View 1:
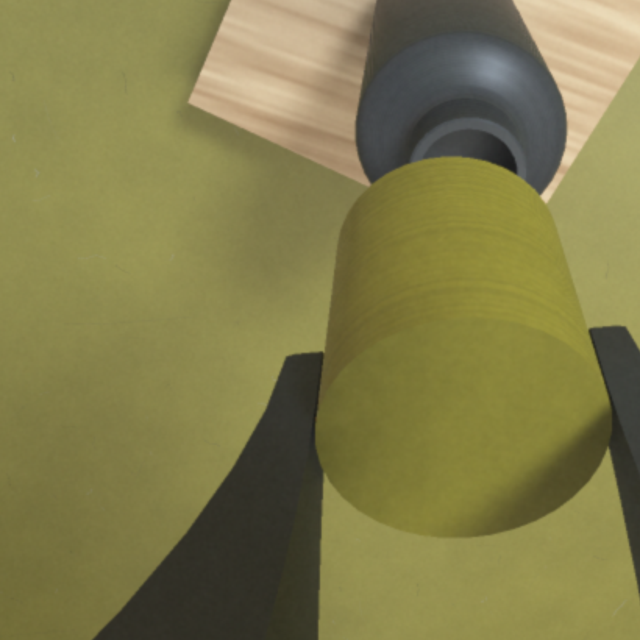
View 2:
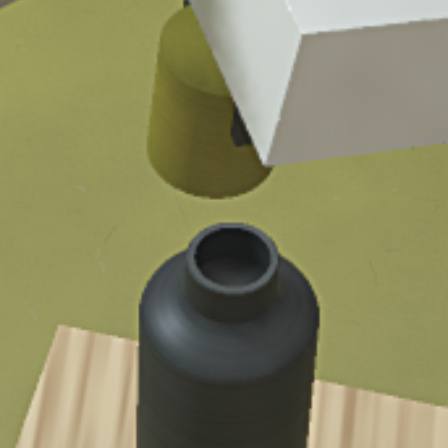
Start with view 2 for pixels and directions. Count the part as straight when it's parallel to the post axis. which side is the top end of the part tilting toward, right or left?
right
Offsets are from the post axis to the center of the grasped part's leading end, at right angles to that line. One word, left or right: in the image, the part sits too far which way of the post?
left
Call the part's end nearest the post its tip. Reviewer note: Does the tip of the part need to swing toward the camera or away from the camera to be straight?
The tip needs to swing 2° away from the camera.
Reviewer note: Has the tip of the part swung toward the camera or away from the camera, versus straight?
The tip has swung 2° toward the camera.
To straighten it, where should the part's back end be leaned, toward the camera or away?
It should be leaned toward the camera.
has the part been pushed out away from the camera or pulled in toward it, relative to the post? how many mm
pulled in toward the camera, 6 mm
